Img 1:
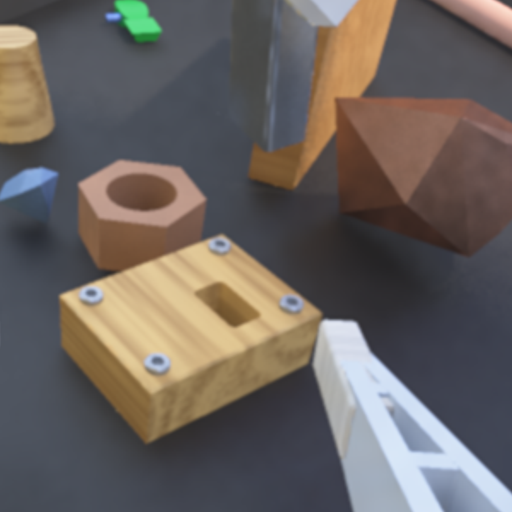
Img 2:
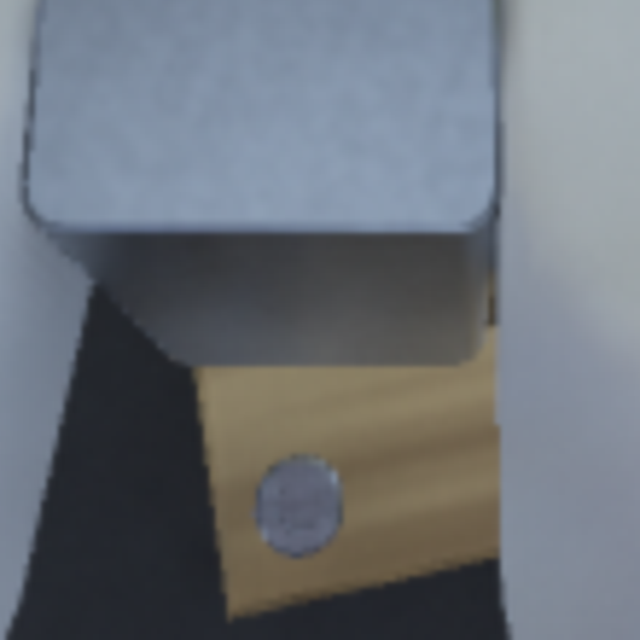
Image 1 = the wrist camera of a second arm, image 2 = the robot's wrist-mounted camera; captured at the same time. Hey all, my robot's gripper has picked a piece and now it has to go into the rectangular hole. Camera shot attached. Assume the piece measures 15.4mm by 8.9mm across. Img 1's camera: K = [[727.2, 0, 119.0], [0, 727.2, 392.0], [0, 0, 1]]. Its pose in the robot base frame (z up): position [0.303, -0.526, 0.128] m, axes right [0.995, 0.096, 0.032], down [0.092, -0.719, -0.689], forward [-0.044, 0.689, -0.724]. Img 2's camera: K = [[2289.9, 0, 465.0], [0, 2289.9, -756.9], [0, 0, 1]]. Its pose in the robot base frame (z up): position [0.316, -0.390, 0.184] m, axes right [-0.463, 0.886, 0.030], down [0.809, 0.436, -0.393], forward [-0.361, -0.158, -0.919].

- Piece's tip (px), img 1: (265, 127)
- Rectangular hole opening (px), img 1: (227, 303)
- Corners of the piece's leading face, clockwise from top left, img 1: (226, 115), (266, 103), (307, 140), (265, 154)
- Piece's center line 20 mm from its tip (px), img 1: (273, 19)
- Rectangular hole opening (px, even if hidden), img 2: (400, 268)
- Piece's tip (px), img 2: (326, 264)
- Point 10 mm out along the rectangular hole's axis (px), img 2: (401, 271)
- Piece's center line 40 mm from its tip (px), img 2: (270, 99)
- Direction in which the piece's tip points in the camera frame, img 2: [-0.01, 0.52, 0.86]
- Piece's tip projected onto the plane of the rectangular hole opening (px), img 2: (344, 252)
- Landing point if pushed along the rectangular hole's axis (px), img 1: (231, 314)

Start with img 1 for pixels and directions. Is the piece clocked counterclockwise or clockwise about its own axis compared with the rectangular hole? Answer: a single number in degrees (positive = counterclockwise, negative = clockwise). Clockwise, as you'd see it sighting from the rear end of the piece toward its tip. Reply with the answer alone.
-11

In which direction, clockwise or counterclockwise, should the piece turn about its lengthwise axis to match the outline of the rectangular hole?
Counterclockwise

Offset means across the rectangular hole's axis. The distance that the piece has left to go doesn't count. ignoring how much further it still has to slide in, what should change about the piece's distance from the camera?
make it farther

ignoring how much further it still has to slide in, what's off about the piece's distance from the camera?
it's too close

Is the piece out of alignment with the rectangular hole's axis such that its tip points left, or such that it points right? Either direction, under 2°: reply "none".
Right

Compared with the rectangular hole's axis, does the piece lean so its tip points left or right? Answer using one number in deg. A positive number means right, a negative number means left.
6

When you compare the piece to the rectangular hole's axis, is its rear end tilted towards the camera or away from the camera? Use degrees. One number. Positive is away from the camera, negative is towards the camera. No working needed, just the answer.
-6

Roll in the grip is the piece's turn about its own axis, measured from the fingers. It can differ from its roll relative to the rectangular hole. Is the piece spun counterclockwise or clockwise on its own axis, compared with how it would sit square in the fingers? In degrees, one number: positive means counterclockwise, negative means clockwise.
0

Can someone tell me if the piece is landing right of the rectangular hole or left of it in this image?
It's landing right of it.
